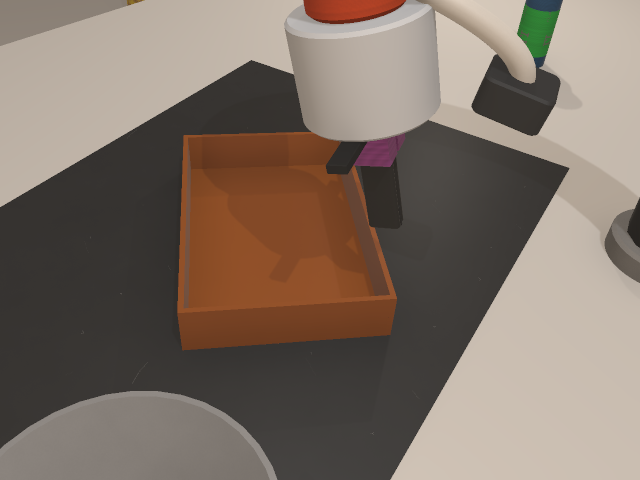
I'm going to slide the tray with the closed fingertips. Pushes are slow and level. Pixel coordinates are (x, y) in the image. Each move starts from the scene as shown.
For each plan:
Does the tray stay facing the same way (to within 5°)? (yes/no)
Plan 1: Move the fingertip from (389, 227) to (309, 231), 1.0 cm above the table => yes
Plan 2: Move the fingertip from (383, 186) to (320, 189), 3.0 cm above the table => no
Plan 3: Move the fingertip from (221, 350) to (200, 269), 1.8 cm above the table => no
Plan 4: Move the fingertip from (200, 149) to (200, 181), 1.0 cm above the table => no
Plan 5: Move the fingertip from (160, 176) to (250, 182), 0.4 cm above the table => no
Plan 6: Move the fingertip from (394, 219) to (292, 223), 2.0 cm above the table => yes
